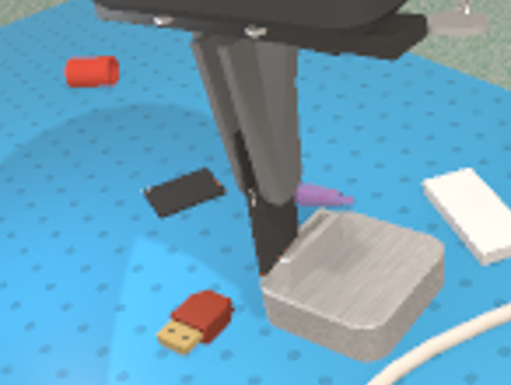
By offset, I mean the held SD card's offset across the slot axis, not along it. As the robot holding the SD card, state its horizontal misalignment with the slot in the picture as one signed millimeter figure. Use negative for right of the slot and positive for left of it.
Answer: +9.3 mm
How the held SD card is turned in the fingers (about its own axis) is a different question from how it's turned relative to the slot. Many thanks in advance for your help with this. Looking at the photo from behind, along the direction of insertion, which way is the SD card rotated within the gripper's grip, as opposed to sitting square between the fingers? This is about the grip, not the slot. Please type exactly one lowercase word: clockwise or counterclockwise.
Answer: counterclockwise
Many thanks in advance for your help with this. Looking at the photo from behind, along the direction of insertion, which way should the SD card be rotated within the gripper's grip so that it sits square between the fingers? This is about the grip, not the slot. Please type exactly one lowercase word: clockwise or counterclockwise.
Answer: clockwise
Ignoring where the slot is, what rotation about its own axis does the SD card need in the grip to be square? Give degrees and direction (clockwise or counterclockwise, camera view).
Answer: 9° clockwise
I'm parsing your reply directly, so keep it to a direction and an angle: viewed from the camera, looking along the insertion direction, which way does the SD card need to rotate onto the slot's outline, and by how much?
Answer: clockwise 9°
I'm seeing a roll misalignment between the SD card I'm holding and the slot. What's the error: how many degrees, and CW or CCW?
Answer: 9° CCW
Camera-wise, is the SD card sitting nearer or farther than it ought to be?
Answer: nearer
